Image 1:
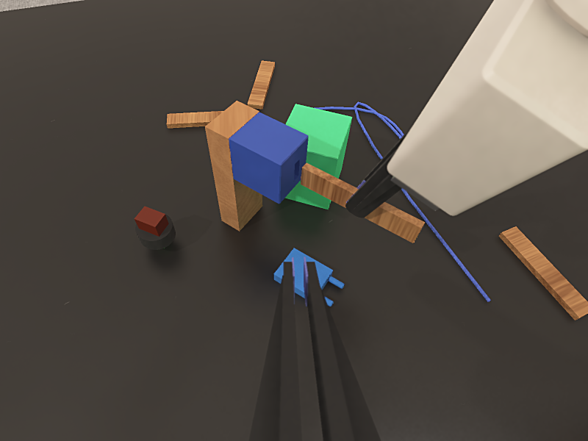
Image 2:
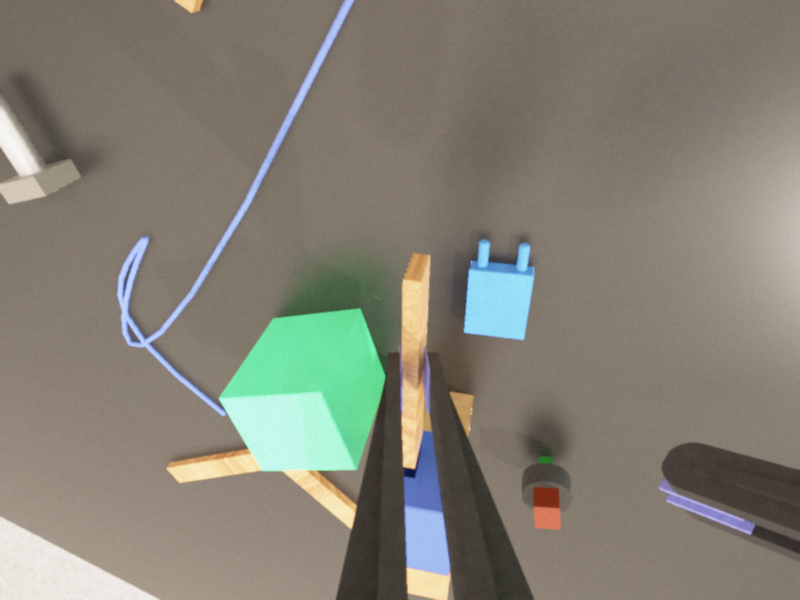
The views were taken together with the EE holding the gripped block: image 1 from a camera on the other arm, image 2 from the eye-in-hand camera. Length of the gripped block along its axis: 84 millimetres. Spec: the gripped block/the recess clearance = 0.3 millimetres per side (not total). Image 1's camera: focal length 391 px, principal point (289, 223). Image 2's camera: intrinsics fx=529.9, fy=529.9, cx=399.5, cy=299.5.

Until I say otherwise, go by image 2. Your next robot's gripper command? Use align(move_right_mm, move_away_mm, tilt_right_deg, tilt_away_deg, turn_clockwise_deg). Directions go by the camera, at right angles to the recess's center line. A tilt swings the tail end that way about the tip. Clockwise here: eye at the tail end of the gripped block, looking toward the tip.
align(0.0, 0.0, 0, 0, 0)
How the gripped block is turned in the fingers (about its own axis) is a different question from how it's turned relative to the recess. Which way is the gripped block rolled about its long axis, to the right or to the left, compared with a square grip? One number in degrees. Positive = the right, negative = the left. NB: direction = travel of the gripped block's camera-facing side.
-12.6
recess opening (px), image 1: (296, 170)
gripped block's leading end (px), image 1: (303, 173)
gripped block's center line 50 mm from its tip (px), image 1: (369, 207)
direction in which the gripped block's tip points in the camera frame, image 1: [-0.83, -0.47, 0.30]
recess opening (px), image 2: (411, 459)
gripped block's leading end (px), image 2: (411, 450)
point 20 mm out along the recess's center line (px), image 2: (412, 424)
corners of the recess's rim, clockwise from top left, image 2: (408, 441), (422, 444), (415, 478), (399, 475)
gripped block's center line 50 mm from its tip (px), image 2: (414, 353)
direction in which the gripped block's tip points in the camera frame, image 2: [-0.01, 0.82, 0.57]
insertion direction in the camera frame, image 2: [-0.01, 0.82, 0.57]
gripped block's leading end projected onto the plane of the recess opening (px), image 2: (411, 459)
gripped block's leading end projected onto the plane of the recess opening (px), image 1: (296, 170)
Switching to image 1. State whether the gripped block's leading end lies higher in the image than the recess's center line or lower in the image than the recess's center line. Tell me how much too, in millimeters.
0.0 mm
